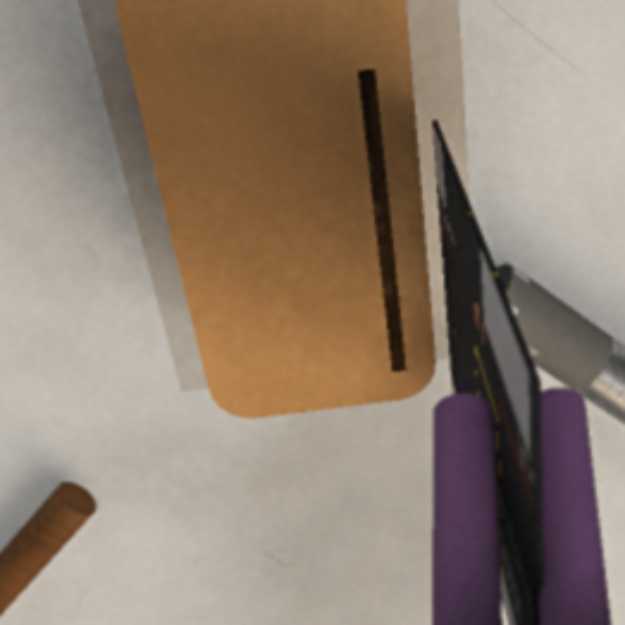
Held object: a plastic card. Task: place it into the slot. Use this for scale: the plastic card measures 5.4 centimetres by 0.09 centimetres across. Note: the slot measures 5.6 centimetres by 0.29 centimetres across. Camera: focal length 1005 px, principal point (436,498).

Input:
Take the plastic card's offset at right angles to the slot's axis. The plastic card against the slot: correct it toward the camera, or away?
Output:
toward the camera
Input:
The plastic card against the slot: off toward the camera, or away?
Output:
away
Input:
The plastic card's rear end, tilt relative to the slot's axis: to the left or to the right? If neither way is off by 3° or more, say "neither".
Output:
neither
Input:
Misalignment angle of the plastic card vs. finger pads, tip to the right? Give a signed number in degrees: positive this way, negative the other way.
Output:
-8
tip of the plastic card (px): (445,272)
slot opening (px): (384,235)
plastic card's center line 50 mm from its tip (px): (489,420)
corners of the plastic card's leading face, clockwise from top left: (432,128), (437,127), (456,394), (451,394)
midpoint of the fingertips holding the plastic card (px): (510,436)
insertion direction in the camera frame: [-0.12, -0.60, 0.79]
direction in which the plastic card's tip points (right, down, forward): [-0.12, -0.59, 0.80]
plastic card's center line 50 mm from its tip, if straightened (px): (490,421)
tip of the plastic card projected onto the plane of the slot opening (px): (443,265)
